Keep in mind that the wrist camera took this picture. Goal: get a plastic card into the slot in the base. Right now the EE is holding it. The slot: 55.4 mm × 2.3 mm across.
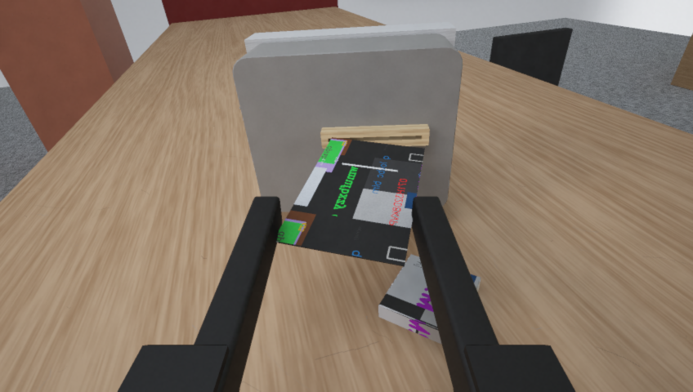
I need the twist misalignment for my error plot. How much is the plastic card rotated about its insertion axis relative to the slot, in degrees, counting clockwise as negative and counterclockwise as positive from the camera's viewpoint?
-4°
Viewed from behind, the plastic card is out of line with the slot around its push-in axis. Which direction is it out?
Clockwise
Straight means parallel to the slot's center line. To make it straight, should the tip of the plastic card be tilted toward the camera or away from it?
The tip should be tilted 5° away from the camera.
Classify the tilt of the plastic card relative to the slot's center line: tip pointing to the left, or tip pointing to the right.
Right
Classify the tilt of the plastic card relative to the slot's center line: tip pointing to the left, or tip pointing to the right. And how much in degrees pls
11° right
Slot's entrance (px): [374, 138]
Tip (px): [377, 143]
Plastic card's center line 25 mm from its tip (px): [368, 167]
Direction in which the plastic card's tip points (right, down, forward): [0.25, -0.62, 0.75]
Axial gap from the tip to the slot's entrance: 7 mm
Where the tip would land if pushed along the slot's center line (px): [377, 137]
